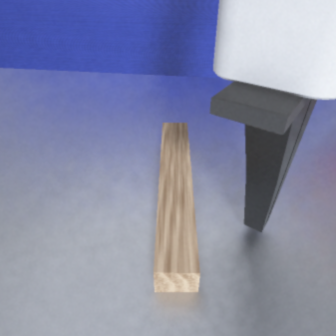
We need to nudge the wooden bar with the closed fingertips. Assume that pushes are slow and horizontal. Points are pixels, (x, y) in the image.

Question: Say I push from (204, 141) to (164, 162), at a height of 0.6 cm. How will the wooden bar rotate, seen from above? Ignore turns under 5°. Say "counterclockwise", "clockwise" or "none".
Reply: counterclockwise
